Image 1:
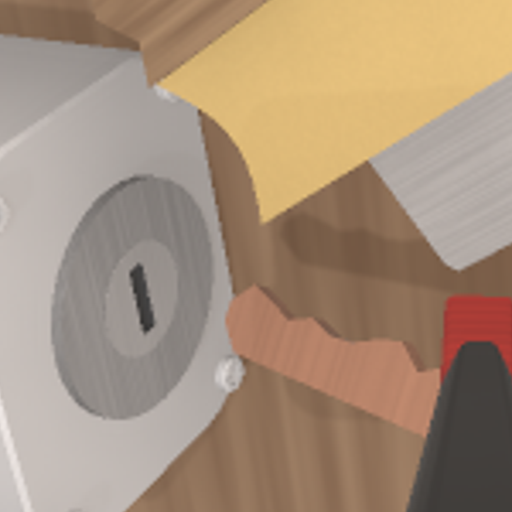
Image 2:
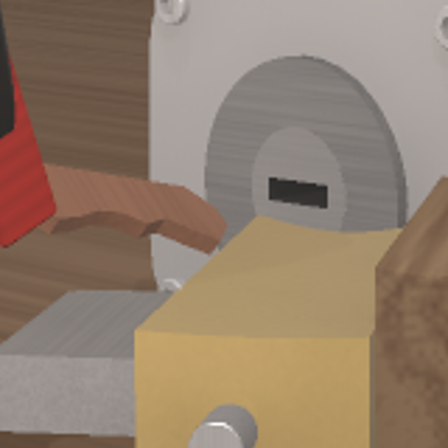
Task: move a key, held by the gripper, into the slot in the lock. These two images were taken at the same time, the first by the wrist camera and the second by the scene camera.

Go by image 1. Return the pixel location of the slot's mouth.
(142, 298)
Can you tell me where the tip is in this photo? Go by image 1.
(233, 311)
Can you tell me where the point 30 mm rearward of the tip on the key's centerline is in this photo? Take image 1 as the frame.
(416, 388)
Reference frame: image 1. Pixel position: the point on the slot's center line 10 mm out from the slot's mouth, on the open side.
(208, 312)
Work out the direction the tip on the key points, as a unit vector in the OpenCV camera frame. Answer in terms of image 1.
[-0.76, -0.25, 0.60]
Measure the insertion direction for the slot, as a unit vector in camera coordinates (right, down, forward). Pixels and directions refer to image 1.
[-0.89, -0.14, 0.44]
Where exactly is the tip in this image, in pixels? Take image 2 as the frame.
(216, 224)
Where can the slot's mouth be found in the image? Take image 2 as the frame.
(298, 192)
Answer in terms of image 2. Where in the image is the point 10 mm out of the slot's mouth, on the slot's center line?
(236, 203)
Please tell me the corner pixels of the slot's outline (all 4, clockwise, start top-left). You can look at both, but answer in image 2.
(268, 176), (328, 185), (328, 209), (268, 200)
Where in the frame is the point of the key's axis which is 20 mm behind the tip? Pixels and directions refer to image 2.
(84, 204)
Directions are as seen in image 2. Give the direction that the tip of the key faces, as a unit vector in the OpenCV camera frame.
[0.69, 0.24, 0.68]
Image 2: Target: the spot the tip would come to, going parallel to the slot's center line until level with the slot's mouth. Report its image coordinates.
(293, 210)
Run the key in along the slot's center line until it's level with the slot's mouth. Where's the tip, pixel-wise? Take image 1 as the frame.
(153, 295)
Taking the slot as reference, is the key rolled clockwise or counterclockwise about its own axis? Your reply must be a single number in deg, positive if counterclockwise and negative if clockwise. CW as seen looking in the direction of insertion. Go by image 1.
-36
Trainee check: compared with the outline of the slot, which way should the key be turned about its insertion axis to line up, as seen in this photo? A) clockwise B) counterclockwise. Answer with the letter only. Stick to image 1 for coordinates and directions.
B
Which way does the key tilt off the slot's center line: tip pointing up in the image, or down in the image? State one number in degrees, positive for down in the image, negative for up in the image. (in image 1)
-9
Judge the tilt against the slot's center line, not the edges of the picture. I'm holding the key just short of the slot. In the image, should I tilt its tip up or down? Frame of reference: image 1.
Down
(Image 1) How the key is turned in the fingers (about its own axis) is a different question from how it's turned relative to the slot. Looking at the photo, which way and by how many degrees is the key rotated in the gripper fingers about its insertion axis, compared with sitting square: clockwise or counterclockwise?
clockwise, 27°
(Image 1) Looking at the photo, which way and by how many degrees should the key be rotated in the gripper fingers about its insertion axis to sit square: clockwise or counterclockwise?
counterclockwise, 27°
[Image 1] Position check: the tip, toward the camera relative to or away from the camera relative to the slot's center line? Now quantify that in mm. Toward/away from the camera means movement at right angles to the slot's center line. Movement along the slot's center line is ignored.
away, 2 mm
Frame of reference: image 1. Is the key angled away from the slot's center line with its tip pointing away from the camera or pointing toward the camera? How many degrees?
away, 10°
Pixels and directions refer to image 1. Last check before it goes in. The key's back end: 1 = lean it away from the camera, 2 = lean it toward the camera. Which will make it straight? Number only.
1
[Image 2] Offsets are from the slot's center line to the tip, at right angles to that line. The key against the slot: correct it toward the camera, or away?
toward the camera
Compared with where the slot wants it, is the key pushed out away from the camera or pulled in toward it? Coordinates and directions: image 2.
Pushed out
